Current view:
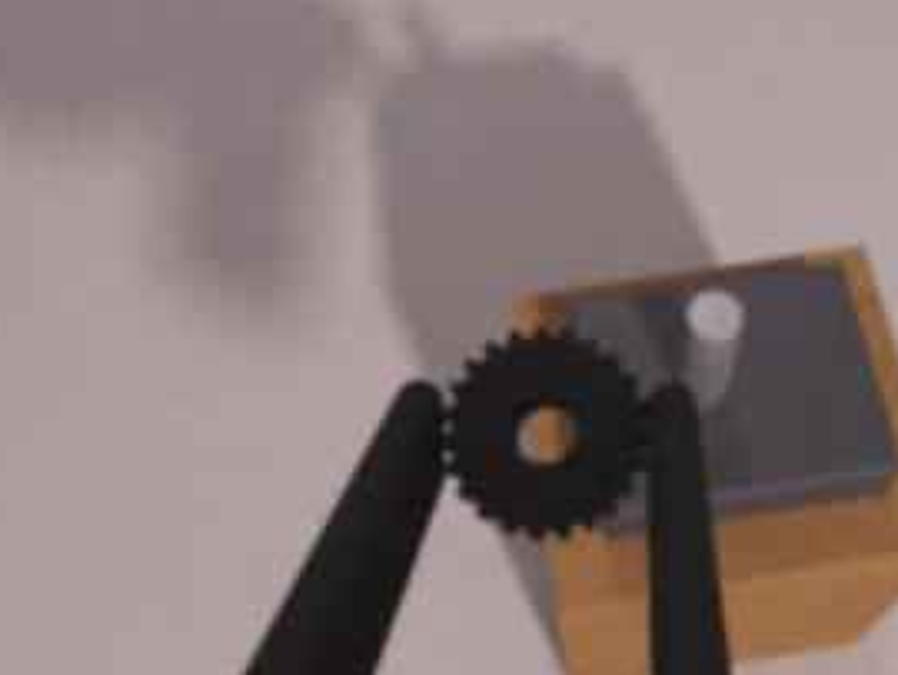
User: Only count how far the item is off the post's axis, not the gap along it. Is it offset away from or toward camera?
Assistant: Toward

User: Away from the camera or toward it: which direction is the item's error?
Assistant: Toward the camera.

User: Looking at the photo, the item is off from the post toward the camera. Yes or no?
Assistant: Yes

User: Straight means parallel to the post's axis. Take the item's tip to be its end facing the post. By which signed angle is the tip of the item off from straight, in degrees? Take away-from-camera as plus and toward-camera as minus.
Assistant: +12.1°

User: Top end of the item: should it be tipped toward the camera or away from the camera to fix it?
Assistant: away

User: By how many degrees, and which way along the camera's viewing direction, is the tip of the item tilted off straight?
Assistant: 12.1° away from the camera

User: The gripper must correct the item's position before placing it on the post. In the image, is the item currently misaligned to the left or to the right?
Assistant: To the left

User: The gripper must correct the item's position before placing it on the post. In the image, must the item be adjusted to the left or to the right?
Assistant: To the right

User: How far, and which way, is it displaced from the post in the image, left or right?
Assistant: 24.2 mm left
